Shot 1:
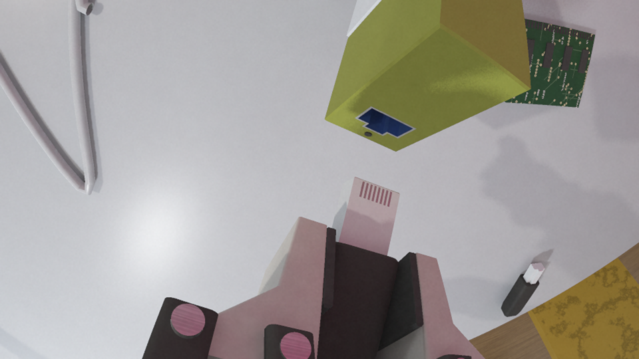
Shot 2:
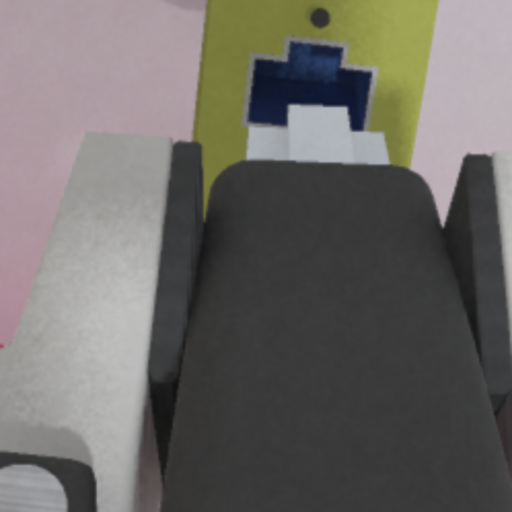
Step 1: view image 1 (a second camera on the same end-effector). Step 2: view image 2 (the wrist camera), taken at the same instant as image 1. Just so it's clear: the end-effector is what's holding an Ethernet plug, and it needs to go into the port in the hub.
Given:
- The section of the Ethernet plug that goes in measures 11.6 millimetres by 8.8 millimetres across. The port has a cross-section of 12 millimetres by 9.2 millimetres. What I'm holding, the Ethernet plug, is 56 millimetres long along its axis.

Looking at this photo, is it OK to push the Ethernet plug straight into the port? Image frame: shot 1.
No. Turn the Ethernet plug 4.1 degrees clockwise, as seen from its back end. Then push it straight in.
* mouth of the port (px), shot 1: (385, 123)
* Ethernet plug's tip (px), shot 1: (371, 187)
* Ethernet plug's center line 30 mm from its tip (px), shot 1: (339, 318)
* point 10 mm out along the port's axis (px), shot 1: (377, 159)
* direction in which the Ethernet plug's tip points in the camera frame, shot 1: [0.25, -0.92, 0.30]
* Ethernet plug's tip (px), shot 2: (313, 163)
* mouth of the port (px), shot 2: (309, 97)
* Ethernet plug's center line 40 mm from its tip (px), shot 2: (328, 451)
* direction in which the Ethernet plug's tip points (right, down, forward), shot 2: [0.05, -0.24, 0.97]
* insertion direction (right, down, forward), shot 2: [0.05, -0.24, 0.97]
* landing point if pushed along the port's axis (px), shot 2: (309, 96)
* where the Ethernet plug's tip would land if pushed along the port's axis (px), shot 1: (385, 123)
